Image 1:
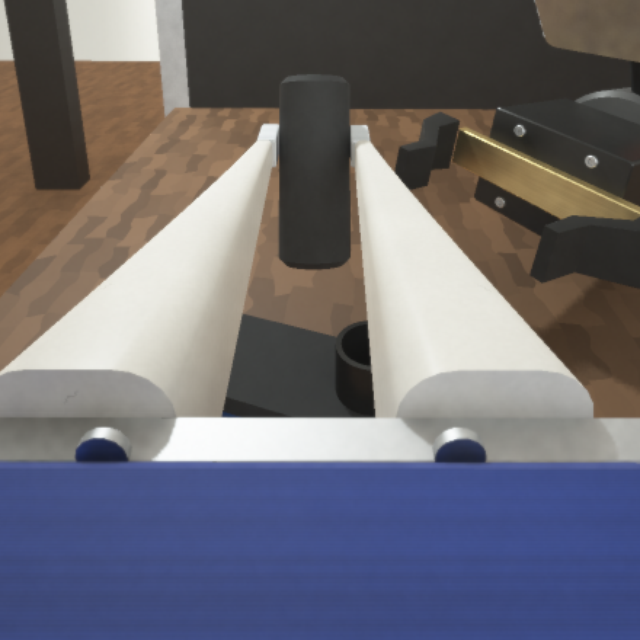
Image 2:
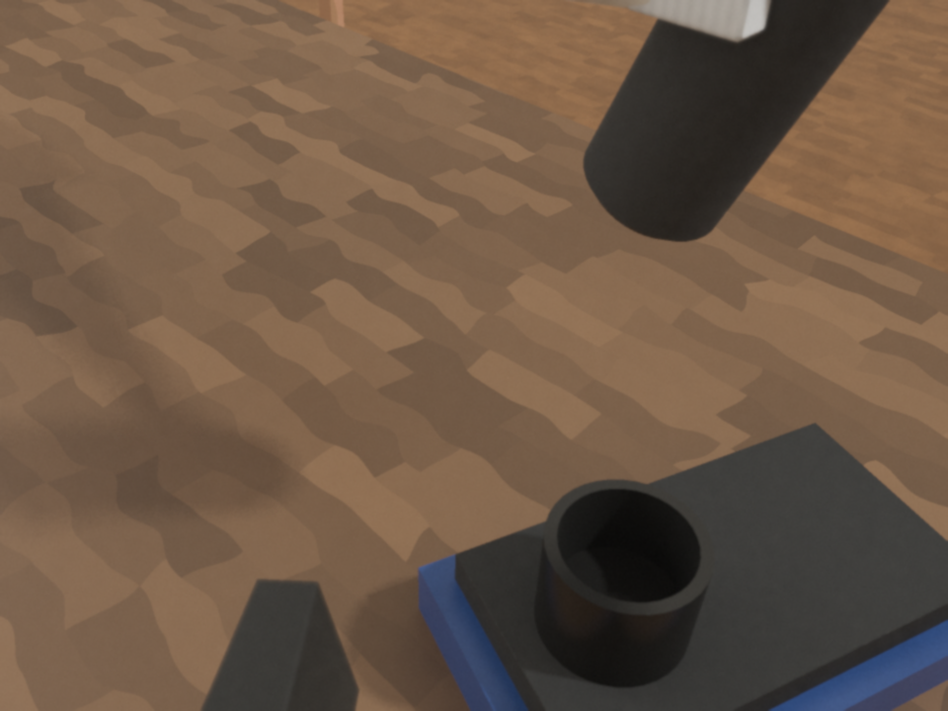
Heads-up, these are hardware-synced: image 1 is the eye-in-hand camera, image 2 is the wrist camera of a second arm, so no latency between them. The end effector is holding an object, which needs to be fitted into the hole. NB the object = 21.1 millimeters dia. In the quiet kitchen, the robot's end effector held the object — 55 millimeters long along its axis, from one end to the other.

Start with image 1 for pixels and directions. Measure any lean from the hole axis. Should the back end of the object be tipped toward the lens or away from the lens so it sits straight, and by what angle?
Toward the lens, 22°

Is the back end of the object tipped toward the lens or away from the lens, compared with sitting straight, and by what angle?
Away from the lens, 22°

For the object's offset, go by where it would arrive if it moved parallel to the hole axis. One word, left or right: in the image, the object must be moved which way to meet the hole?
right

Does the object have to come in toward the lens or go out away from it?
out

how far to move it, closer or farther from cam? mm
farther, 19.3 mm

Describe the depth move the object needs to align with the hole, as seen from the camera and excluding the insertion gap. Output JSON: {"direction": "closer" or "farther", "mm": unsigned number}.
{"direction": "farther", "mm": 19.3}
